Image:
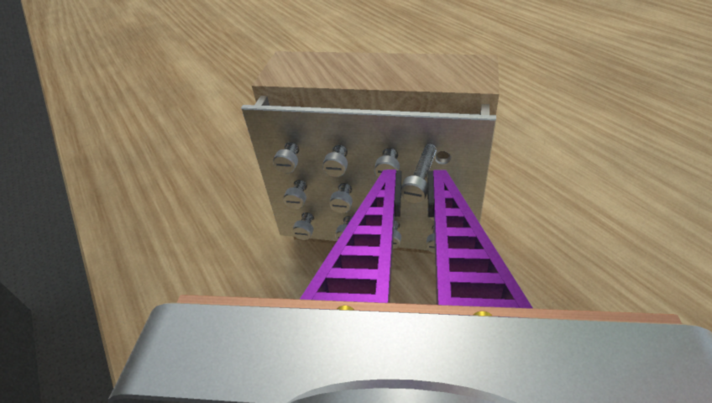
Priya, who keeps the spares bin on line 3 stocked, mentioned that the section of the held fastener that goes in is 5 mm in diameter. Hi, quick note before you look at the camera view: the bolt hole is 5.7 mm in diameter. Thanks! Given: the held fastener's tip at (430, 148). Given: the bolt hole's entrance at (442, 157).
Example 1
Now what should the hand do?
Tilt the held fastener's tail end 8 degrees to the right, pivoting on its tip. Shift the held fastener 5.2 mm to the right and 4.1 mm further from the camera. Then push it straight in.
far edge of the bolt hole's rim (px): (442, 163)
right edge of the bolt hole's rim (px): (450, 158)
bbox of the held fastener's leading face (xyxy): [424, 143, 436, 153]
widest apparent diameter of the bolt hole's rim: 15 px
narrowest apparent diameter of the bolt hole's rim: 11 px
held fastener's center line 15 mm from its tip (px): (420, 173)
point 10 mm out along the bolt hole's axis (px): (441, 174)
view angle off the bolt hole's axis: 39 degrees
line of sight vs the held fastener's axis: 39 degrees
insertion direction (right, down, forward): [0.20, -0.69, 0.69]

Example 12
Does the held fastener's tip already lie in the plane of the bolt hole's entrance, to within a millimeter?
yes
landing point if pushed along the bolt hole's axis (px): (430, 148)
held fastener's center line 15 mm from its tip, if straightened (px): (426, 173)
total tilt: 8 degrees
